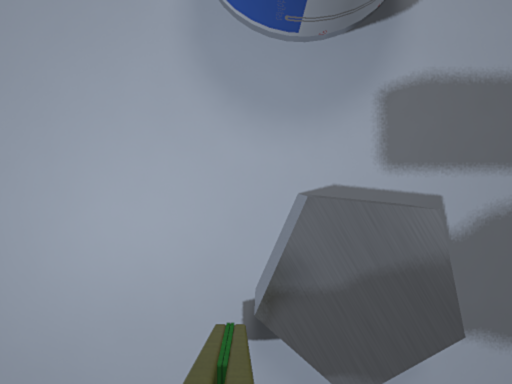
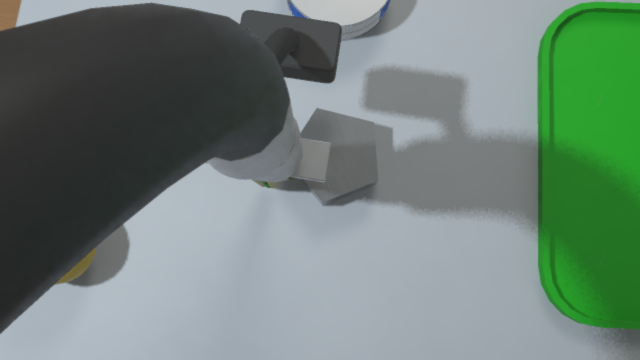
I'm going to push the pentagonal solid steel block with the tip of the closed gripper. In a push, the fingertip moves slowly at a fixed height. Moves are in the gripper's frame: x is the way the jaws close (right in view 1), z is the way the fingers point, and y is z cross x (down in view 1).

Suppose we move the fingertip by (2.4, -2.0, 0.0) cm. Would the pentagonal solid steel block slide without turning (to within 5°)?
No
